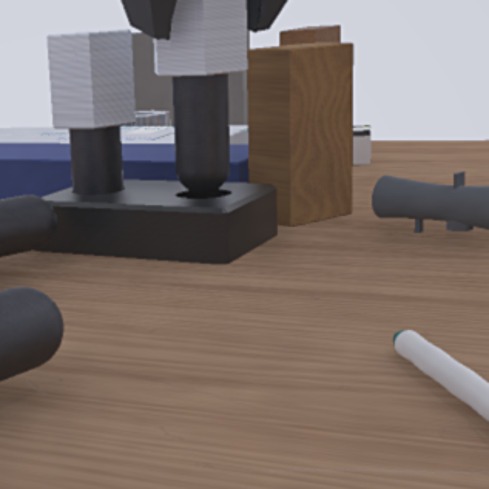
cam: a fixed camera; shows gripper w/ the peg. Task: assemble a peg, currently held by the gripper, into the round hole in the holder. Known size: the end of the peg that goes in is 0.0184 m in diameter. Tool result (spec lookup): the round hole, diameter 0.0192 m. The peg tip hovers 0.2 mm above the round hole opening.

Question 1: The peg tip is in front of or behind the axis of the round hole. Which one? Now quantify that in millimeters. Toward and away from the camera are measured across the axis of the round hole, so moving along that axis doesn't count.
Unclear from this view: probably between 2.0 mm in front and 11.0 mm behind. A closer look or another angle would help.
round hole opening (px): [203, 193]
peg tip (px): [203, 193]
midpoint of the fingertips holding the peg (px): [200, 30]
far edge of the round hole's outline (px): [203, 188]
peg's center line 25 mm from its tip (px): [201, 118]
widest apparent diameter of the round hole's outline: 57 px
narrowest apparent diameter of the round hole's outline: 10 px
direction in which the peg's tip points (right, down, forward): [0.06, 0.96, 0.27]
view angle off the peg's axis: 80 degrees
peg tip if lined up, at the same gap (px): [203, 193]
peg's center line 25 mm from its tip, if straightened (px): [201, 118]
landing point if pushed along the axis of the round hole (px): [203, 193]
